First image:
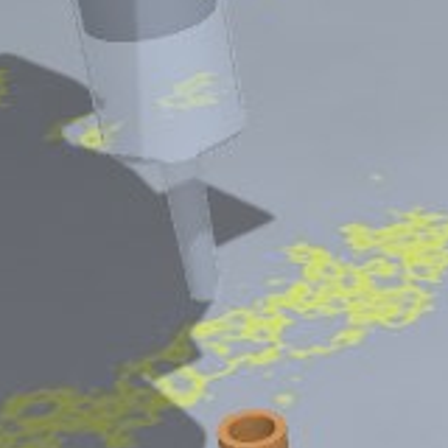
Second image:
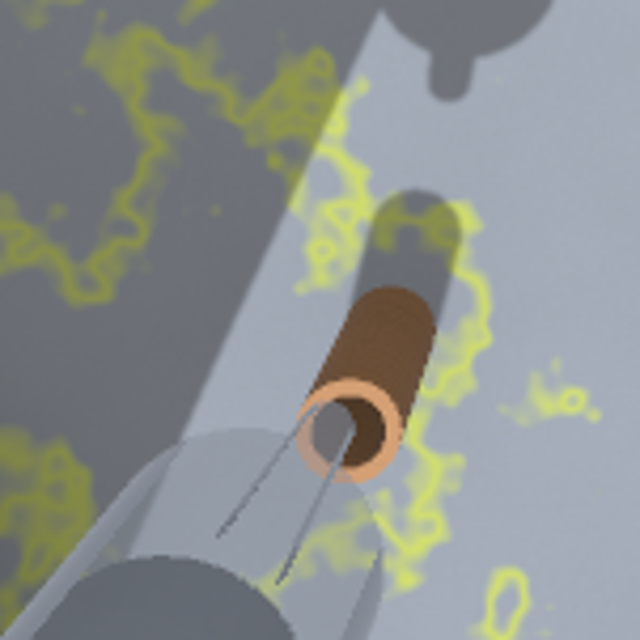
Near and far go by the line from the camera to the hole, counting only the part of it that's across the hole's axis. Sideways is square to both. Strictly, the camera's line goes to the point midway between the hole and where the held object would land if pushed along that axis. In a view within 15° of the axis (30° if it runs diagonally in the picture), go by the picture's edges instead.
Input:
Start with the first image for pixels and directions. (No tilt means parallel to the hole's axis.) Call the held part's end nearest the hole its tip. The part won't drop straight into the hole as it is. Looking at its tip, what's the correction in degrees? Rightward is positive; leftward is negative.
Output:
-3.5°

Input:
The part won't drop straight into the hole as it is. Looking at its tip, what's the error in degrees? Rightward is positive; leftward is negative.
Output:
+3.5°

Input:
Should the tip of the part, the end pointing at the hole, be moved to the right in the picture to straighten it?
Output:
No

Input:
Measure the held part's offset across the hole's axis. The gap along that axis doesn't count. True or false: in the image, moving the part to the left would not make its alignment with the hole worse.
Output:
False

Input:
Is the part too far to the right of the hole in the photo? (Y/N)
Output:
N

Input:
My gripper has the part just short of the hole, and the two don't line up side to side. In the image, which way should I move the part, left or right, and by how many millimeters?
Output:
Right, 4 mm

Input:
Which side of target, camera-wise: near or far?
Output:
Far.

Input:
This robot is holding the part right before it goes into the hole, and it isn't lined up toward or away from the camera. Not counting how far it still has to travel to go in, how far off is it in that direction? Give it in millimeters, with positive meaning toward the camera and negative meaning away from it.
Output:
-7 mm
